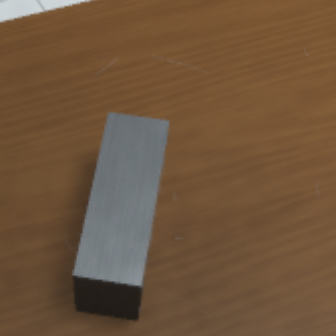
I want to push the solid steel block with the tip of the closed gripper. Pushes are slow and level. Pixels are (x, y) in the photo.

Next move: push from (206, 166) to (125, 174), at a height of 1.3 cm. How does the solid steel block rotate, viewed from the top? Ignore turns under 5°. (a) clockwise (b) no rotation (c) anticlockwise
c
